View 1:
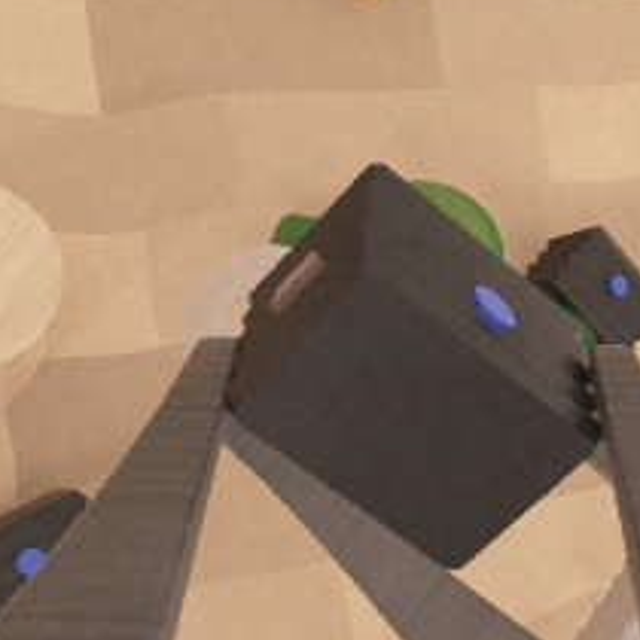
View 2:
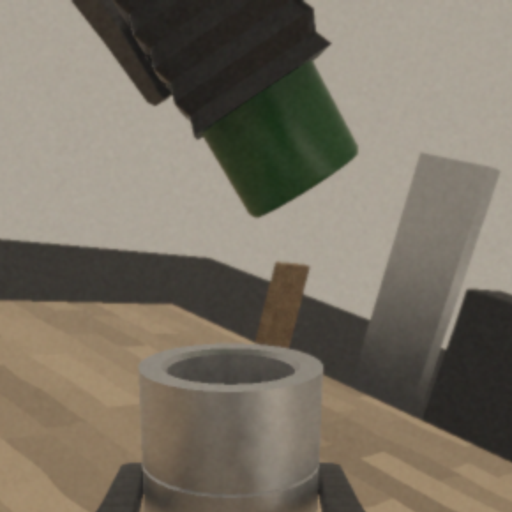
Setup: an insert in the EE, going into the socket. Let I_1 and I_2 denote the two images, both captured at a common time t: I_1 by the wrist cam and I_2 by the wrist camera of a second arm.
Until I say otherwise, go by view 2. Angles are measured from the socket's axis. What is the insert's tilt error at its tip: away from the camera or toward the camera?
The tip is off by 3° away from the camera.
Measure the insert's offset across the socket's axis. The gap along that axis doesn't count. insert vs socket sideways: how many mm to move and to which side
13.6 mm, left
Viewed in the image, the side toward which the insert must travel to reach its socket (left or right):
Left
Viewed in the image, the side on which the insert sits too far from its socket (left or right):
Right
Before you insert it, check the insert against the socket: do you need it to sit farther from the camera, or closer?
Closer
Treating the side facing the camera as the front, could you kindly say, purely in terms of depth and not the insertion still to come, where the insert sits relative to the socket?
Behind it
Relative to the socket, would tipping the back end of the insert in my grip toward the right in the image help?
Yes
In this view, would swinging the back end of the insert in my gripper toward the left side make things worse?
Yes
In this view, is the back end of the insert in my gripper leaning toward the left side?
Yes
